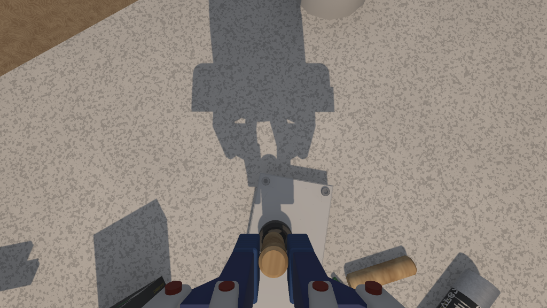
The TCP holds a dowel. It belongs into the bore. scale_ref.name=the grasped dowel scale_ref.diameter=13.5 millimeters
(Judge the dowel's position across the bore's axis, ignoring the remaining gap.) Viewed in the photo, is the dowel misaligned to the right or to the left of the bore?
Left
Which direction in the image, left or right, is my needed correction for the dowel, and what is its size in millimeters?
Right, 1.3 mm
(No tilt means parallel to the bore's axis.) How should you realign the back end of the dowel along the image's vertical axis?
Tilt it down
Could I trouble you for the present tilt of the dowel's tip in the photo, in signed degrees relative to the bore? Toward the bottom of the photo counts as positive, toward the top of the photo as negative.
+3°
